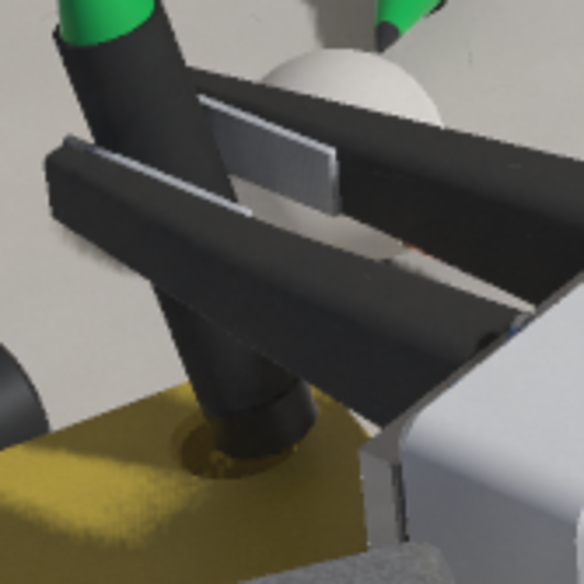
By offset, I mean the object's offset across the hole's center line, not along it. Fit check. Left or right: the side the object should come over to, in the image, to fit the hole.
Left

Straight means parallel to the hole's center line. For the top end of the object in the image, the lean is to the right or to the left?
left

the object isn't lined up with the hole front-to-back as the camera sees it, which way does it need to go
back, away from the camera

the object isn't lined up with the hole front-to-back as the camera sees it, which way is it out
forward, toward the camera

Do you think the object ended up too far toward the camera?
Yes

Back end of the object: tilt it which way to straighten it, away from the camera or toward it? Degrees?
Toward the camera, 5°

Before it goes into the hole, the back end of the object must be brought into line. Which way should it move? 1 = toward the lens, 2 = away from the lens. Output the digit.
1
